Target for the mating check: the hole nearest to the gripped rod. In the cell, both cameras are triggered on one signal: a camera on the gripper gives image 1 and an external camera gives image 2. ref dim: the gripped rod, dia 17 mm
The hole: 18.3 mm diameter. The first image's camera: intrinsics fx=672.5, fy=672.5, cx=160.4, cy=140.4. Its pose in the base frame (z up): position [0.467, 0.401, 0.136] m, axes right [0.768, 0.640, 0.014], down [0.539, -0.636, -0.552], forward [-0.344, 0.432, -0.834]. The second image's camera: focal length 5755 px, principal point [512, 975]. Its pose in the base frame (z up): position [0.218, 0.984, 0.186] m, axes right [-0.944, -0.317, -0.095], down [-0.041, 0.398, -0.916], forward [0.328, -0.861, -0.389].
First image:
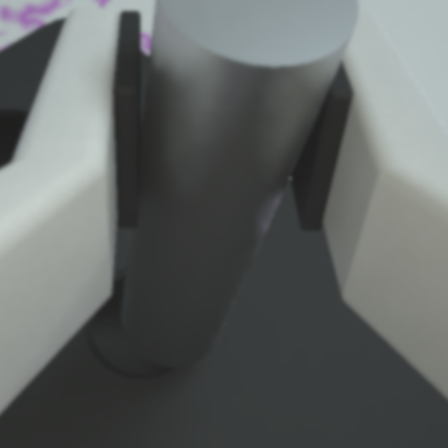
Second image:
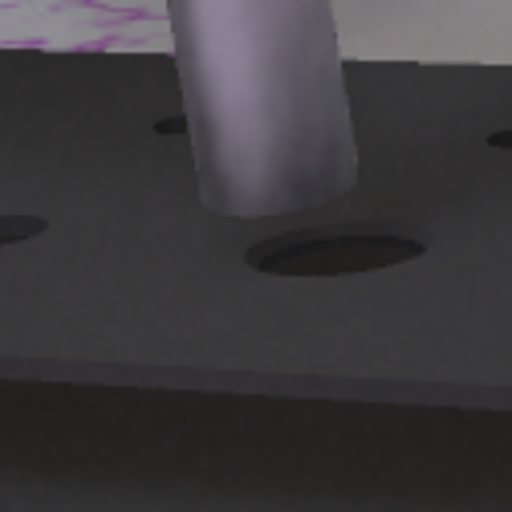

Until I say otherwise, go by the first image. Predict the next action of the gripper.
Tilt the gripped rod's top 4° left and 3° closer to the camera, pivoting on its tip. Move the gripped rod 5.2 mm left and 1.8 mm farther from the camera. Then push it straight in.
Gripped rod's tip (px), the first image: [172, 315]
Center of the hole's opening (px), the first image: [142, 319]
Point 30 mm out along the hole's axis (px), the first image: [140, 248]
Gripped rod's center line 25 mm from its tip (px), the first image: [191, 244]
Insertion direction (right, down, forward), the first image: [-0.01, 0.55, 0.83]
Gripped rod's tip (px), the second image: [280, 186]
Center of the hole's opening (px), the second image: [339, 248]
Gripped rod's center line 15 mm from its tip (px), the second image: [257, 52]
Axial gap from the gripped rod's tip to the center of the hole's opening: 7.3 mm
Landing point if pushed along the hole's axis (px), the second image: [288, 253]
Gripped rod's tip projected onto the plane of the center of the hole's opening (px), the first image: [171, 329]
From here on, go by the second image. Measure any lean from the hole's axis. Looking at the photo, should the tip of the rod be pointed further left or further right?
It should be pointed further left.
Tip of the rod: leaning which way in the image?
Right
